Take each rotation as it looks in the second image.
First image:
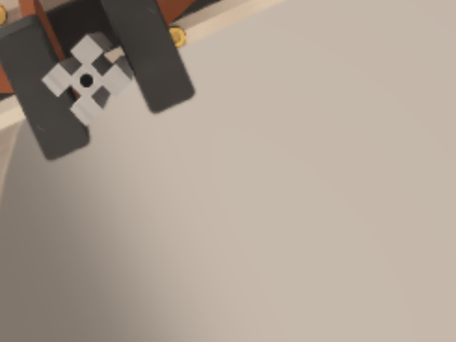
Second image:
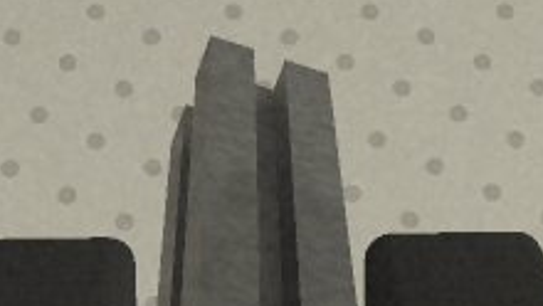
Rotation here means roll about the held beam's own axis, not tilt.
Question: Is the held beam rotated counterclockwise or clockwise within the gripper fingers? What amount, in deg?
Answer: Clockwise, 20 deg

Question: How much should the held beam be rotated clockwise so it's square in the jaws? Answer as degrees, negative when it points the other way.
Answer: -20
